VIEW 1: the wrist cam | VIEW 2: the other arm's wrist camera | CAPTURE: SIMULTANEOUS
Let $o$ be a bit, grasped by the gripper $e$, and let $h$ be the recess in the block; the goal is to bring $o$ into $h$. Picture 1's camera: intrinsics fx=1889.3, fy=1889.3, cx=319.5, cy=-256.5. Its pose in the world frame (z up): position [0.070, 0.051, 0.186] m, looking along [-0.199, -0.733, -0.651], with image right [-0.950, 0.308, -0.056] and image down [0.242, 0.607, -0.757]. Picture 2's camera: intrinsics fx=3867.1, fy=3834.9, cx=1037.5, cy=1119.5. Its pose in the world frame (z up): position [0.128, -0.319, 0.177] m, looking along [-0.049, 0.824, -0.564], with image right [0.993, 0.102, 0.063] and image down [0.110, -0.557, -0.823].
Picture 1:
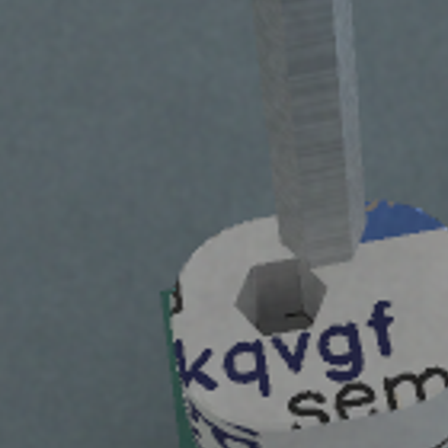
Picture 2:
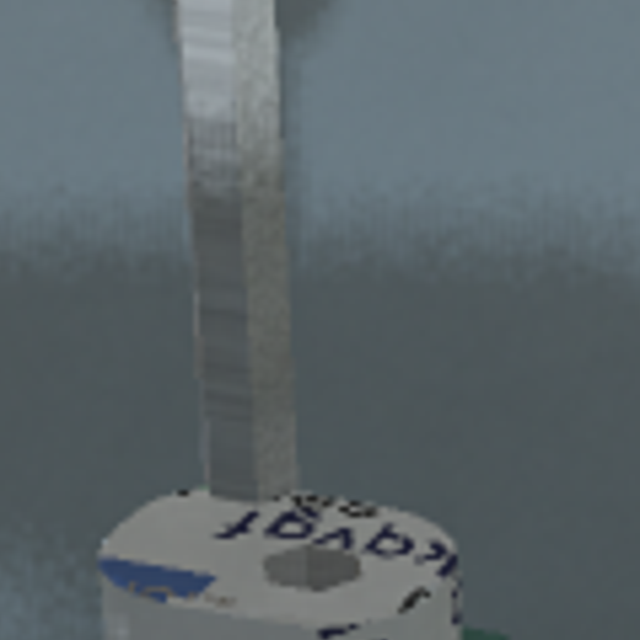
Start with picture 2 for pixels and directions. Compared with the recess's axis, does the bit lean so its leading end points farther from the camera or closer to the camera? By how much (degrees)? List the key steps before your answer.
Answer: If it were straight, the bit would be seen about 65° from end-on
It's seen about 65° from end-on
Its upper end leans 65 - 65 = 0°
=> 0°
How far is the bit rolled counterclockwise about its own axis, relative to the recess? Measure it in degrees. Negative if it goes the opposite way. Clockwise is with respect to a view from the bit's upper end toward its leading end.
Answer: 1
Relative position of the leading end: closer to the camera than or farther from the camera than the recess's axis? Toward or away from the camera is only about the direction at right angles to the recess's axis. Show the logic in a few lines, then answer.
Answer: Picture 2: leading end at (251, 487), recess at (312, 567)
Picture 1: leading end at (323, 236), recess at (281, 296)
Let g be the gap along the axis, d the offset away from picture 2's camera, and s the offset to the right in picture 2
s ≈ -4.4 mm
In picture 2 it looks 6.4 mm out along the axis: 0.9 g + 0.44 d = 6.4
In picture 1 it looks 4.6 mm out along the axis: 0.55 g - 0.74 d - 0.38 s = 4.6
Solving: g = 6.6 mm, d = 1.0 mm
=> Farther
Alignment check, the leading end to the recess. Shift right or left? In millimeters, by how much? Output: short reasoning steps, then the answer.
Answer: Leading end at (251, 487), recess at (312, 567)
Gap along the axis ≈ 6.7 mm
Pushed straight in, it lands at (255, 563)
Its miss has a component of 56.6 px left
Scale that way ≈ 12.75 px/mm
Offset = 56.6 / 12.75 = 4.4 mm
=> 4.4 mm right
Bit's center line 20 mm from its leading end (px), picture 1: (310, 93)
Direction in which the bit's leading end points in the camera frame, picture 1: [0.06, 0.76, 0.65]
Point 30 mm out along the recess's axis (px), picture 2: (295, 211)
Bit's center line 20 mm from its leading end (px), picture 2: (237, 247)
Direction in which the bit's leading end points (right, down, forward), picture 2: [-0.06, 0.82, 0.56]
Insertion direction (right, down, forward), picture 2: [-0.06, 0.82, 0.56]
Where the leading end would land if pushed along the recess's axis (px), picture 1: (327, 278)
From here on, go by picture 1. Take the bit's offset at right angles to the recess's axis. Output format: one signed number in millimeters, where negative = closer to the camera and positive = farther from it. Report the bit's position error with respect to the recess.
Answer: 1.2
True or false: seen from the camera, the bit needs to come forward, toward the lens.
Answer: True
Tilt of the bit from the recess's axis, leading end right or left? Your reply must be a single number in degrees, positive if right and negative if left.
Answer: 0
